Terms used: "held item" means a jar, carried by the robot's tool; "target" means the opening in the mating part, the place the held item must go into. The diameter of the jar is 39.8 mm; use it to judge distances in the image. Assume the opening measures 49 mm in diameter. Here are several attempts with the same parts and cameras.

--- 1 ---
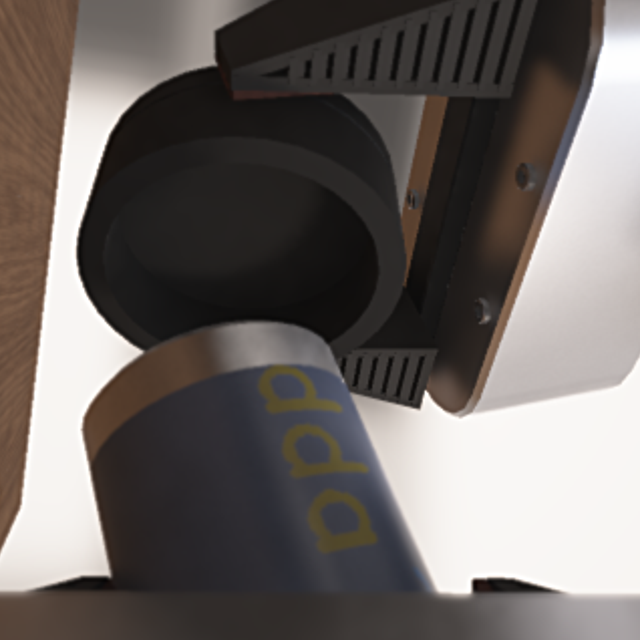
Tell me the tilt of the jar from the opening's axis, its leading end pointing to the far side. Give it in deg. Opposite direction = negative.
-7
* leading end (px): (209, 392)

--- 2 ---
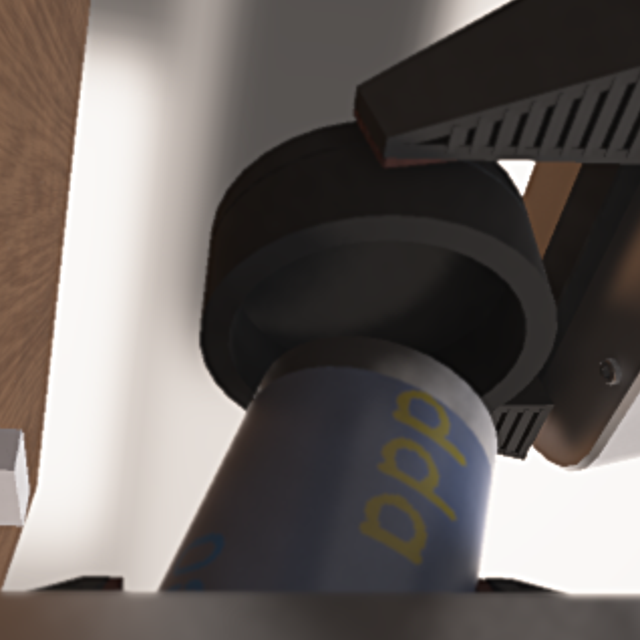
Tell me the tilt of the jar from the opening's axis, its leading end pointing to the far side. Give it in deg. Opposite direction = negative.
+12
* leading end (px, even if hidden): (375, 422)

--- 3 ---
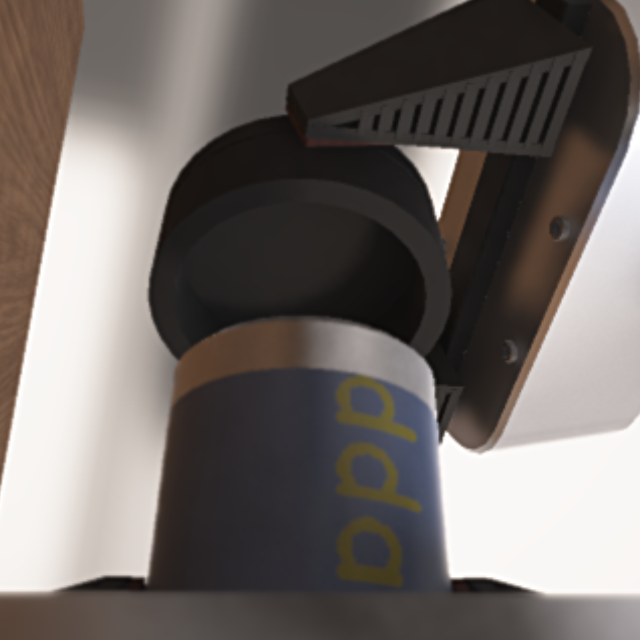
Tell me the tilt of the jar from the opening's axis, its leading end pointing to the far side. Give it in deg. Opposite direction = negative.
-16
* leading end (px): (303, 376)

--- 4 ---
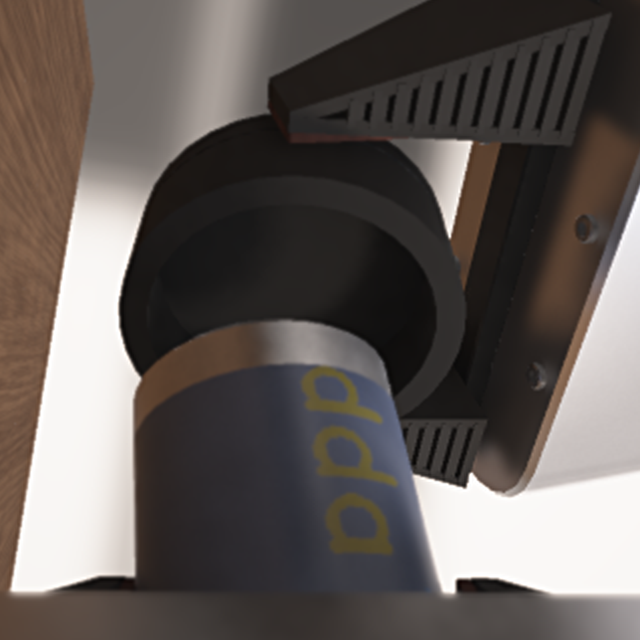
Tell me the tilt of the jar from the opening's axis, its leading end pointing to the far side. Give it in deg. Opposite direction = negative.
-14
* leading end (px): (260, 387)

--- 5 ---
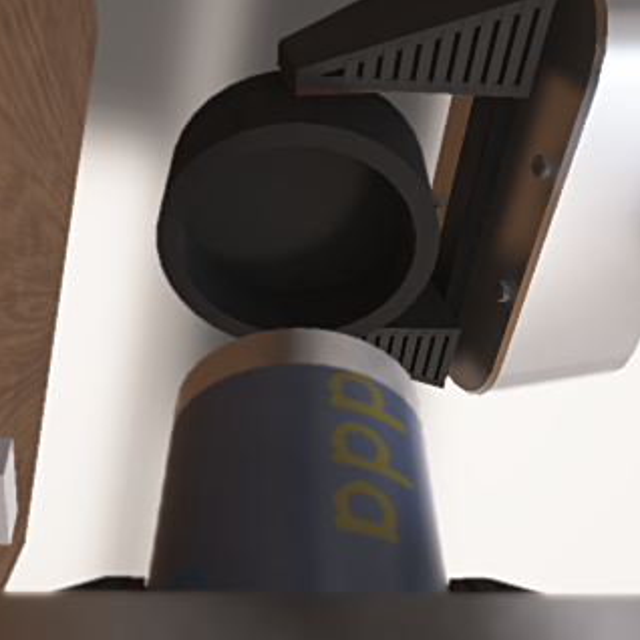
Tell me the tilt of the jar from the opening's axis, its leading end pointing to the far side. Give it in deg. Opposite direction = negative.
0
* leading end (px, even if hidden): (297, 407)

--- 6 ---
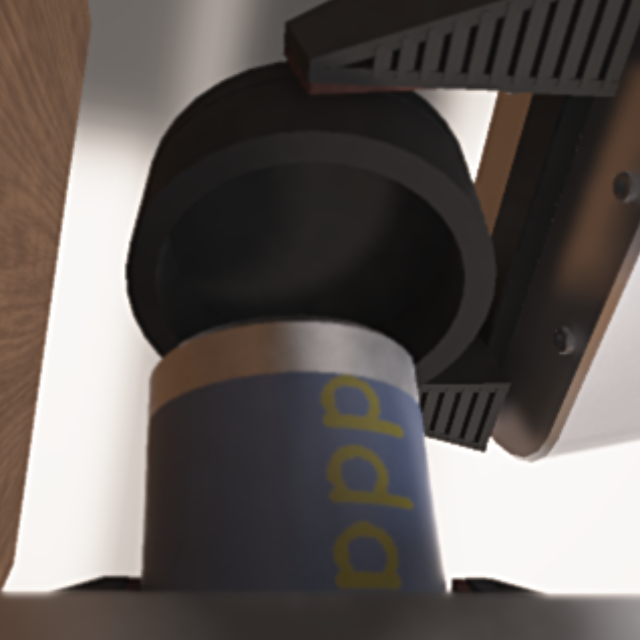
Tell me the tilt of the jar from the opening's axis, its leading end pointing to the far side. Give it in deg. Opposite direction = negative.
-19
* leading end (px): (282, 370)
